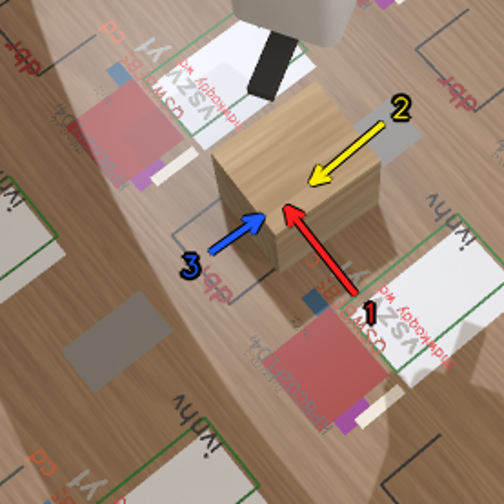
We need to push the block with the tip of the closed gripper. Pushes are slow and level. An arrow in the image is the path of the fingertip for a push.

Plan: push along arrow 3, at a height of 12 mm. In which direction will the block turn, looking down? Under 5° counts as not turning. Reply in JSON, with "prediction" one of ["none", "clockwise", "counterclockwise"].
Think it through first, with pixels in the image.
The push goes from (211, 251) to (261, 217).
In the image, it goes mostly right.
The center of mass is at (297, 178). Projected to the push's height, it's at (298, 191).
The push's line passes through the center of mass.
Pushing right, through the center of mass, slides it with almost no turn.
Answer: {"prediction": "none"}
